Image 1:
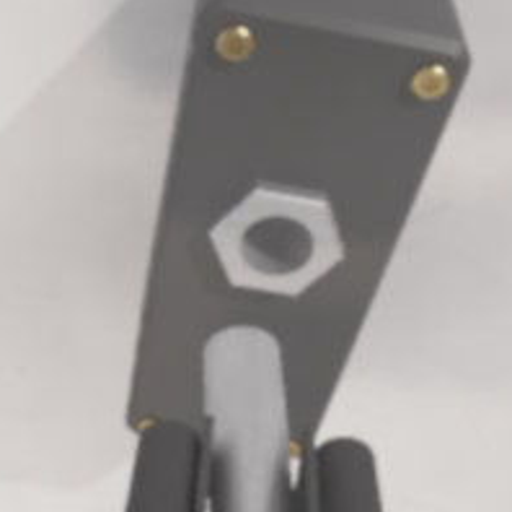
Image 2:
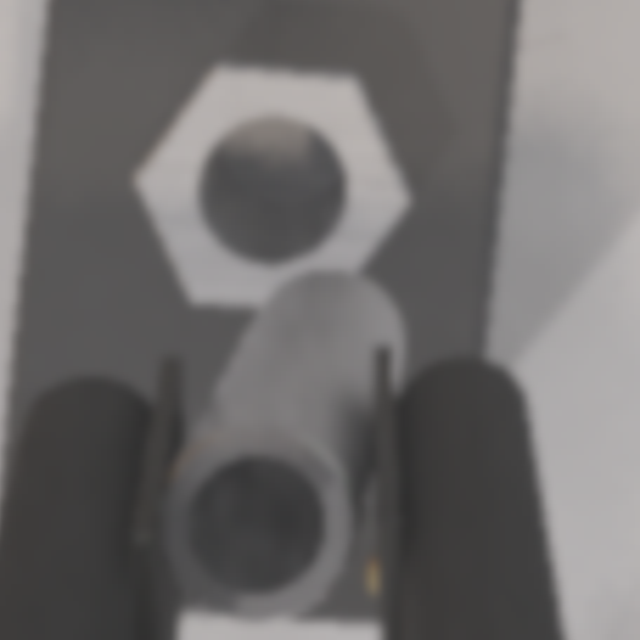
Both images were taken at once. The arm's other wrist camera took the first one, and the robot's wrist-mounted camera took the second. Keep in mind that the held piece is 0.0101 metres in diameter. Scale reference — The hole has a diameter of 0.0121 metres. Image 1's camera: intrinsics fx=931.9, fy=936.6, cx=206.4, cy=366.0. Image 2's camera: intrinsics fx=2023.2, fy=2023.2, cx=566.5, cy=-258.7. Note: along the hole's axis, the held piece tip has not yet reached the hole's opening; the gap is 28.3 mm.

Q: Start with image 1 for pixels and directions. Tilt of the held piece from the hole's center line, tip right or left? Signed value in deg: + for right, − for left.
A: -4.0
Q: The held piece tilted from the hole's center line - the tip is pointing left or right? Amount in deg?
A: 4.0° left
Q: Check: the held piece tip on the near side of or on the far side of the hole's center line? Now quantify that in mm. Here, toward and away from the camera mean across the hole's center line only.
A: 4.2 mm to the near side
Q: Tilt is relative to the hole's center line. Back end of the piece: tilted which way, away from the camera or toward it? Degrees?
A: Away from the camera, 2.0°
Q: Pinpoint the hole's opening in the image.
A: (276, 246)
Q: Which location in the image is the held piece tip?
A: (241, 353)
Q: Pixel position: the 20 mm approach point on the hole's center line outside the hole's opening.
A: (277, 333)
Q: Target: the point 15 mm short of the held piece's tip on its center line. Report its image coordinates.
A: (247, 441)
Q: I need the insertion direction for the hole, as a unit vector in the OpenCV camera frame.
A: [0.05, -0.72, 0.70]
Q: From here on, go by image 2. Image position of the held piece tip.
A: (327, 344)
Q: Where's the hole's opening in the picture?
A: (272, 190)
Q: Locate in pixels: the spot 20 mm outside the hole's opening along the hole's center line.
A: (254, 258)
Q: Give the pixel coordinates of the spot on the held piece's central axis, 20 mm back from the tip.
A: (287, 447)
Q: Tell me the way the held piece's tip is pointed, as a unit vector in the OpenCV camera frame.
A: [-0.01, 0.01, 1.00]
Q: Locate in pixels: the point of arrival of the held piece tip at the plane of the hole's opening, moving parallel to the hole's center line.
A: (341, 234)
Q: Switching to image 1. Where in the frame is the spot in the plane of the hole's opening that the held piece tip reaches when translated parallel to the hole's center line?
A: (245, 225)
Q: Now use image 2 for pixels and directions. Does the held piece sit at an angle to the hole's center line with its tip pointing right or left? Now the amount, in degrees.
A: 4.2° right
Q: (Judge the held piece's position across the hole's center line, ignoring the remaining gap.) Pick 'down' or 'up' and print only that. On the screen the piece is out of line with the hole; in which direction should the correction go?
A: up
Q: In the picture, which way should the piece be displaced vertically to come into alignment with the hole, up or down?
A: Up
